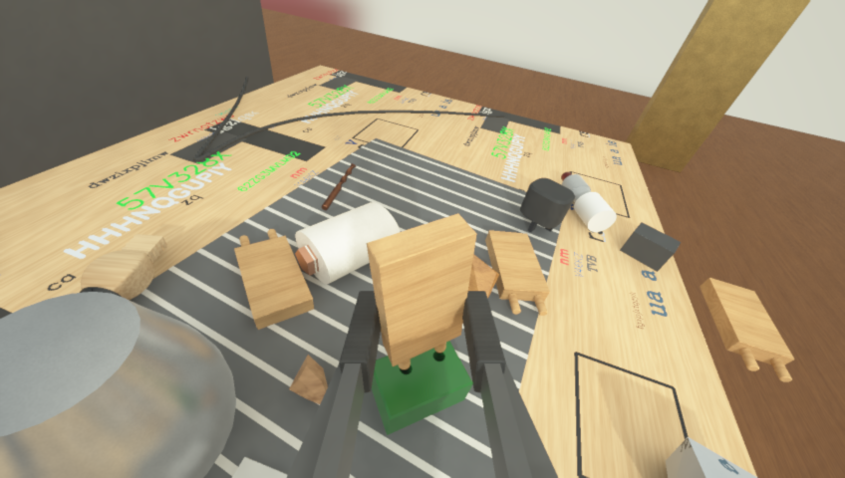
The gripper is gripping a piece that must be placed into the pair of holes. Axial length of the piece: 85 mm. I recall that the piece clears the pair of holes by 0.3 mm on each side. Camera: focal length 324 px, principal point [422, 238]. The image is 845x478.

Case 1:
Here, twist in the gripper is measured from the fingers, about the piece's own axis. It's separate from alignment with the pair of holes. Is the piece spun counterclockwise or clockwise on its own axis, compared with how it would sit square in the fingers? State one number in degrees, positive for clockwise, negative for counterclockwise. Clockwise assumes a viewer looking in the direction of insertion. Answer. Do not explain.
-26
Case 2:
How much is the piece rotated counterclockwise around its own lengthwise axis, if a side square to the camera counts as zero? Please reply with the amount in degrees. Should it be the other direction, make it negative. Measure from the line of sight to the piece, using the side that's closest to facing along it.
26
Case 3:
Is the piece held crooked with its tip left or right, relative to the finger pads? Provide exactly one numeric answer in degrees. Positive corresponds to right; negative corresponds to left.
0
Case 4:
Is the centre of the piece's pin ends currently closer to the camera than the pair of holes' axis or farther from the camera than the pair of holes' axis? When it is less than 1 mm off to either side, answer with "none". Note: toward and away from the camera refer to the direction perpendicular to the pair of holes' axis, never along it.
Closer
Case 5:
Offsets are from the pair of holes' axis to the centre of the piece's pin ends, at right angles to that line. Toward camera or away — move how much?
4 mm away from the camera.
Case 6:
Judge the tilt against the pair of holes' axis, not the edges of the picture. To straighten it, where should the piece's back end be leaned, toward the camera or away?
It should be leaned away from the camera.
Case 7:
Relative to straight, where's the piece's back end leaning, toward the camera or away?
It's leaning toward the camera.
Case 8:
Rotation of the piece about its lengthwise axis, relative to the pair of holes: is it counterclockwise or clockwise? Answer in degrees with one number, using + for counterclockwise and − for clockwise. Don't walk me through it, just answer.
1
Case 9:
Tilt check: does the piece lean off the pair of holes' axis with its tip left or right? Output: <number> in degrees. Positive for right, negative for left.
7
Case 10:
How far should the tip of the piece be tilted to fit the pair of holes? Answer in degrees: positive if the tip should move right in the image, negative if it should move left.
-7°
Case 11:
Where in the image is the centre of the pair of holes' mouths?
[422, 361]
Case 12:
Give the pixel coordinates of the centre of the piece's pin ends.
[422, 355]
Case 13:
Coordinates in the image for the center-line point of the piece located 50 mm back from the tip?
[422, 298]
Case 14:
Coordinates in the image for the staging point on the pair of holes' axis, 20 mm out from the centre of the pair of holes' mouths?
[427, 343]
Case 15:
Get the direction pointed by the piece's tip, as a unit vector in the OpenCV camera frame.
[0.00, 0.73, 0.68]
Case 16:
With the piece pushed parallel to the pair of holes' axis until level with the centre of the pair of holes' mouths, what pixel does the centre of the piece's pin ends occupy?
[418, 368]
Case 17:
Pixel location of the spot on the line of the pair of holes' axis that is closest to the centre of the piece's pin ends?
[426, 348]
